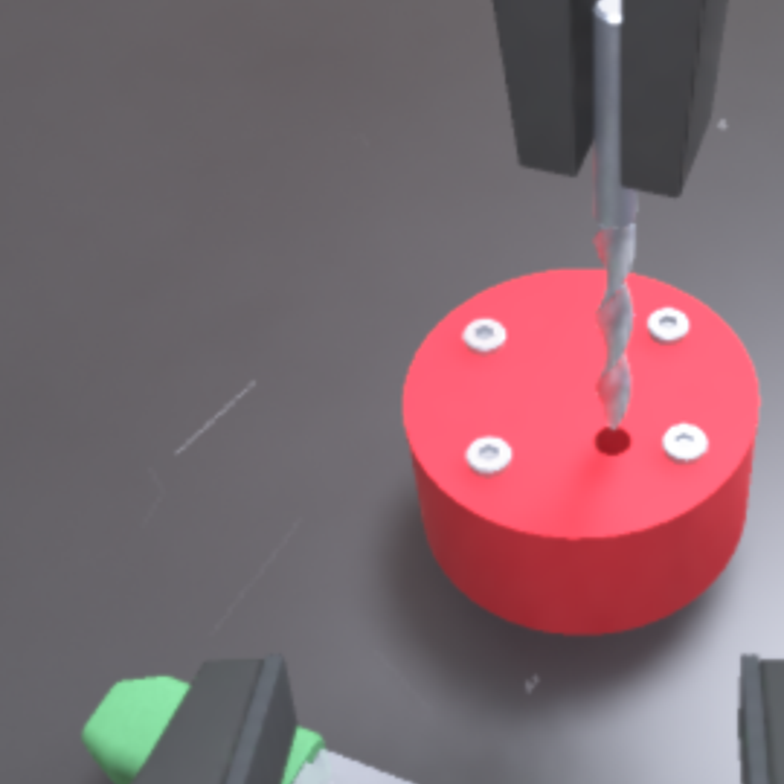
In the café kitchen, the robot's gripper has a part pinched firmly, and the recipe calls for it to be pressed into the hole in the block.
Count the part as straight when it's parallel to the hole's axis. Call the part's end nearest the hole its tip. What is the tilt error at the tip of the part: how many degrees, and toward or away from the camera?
3° toward the camera
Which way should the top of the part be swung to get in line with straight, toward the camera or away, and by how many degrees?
Toward the camera, 3°
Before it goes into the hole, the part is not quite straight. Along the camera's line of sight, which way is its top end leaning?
Away from the camera
